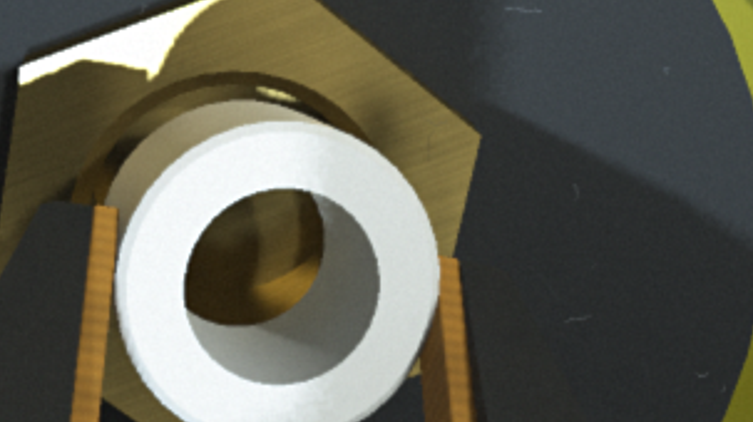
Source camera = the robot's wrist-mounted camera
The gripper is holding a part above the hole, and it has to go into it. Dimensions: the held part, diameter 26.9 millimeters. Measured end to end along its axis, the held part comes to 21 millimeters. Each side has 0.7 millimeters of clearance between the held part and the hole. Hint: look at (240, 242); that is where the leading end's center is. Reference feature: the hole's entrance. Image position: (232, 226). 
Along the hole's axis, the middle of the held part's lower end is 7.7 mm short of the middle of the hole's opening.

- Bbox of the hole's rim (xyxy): [89, 91, 372, 354]
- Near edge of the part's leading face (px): (211, 104)
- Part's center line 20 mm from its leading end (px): (280, 284)
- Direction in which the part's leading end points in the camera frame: [-0.18, -0.06, 0.98]
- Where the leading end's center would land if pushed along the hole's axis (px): (235, 211)

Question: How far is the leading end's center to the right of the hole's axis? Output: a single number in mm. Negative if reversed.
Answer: 0.5

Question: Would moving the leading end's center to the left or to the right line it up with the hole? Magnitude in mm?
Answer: Left, 0.5 mm

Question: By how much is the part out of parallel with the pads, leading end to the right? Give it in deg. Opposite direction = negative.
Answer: -2.6

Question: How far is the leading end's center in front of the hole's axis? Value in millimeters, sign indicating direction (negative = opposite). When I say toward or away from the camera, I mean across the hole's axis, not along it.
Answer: 1.5

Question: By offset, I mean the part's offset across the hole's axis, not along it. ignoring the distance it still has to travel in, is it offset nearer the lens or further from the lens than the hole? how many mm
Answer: nearer the lens, 1.5 mm

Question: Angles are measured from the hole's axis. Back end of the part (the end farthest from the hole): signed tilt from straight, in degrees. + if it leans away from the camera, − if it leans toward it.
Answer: -12.1°

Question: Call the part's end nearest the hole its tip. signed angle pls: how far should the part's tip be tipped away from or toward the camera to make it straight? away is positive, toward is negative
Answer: -12.1°
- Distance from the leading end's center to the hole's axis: 1.6 mm
